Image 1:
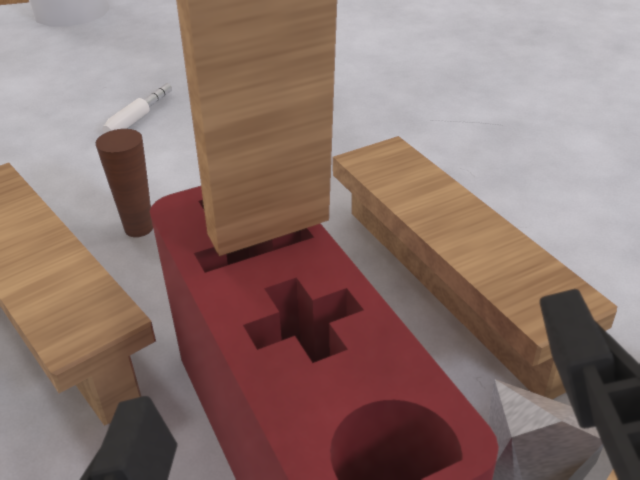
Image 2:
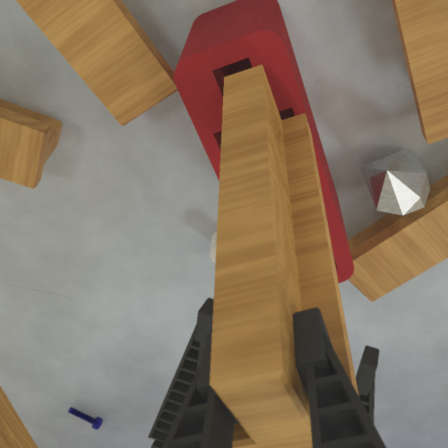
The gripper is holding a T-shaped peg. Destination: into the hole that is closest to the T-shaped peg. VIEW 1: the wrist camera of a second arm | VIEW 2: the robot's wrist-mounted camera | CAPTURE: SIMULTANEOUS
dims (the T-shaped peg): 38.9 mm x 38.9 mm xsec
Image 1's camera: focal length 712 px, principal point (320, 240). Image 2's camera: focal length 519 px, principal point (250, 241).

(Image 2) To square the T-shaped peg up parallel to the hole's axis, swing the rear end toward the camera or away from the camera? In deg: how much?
Toward, 7°

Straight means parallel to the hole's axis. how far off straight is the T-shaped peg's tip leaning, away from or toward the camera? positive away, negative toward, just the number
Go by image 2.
-7°

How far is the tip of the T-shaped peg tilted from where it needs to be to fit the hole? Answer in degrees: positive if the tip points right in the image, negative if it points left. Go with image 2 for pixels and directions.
-2°

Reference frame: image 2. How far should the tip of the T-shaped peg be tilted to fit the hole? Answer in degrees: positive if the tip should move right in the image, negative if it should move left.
+2°

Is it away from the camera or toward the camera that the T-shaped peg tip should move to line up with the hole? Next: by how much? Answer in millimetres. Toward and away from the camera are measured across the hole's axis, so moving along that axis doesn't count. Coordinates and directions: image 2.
Away, 1.1 mm

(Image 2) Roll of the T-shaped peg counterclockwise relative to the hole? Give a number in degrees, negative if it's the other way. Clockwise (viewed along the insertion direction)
-1

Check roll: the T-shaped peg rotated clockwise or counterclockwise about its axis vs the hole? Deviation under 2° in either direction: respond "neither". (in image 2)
neither

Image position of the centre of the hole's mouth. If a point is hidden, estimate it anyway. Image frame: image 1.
(239, 222)

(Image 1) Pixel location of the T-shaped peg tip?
(253, 203)

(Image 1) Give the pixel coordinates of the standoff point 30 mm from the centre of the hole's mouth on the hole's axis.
(230, 148)

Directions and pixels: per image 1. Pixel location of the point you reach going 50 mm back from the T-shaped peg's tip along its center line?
(245, 78)

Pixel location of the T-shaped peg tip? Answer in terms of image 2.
(257, 108)

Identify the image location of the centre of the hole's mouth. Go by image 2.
(245, 104)

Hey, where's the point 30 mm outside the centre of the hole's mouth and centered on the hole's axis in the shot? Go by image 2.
(244, 132)

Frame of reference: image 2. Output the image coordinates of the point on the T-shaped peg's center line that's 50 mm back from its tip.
(261, 176)

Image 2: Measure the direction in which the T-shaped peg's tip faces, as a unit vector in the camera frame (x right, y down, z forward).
[-0.01, -0.70, 0.72]

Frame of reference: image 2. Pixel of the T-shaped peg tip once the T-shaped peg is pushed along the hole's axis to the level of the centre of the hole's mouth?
(257, 102)

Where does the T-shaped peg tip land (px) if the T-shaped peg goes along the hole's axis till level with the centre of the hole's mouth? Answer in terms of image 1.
(255, 220)
